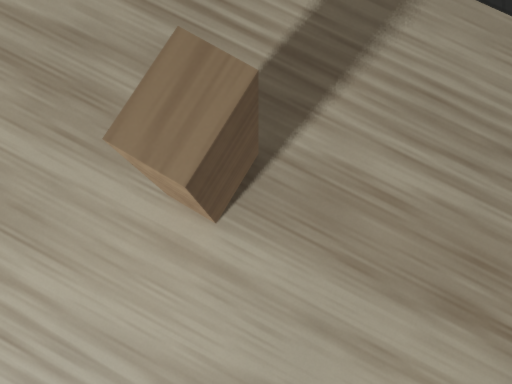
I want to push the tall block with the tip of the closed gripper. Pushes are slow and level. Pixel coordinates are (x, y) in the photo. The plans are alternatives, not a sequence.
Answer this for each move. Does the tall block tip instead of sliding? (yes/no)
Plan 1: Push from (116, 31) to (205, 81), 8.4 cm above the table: yes
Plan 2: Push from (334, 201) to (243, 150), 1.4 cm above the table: no
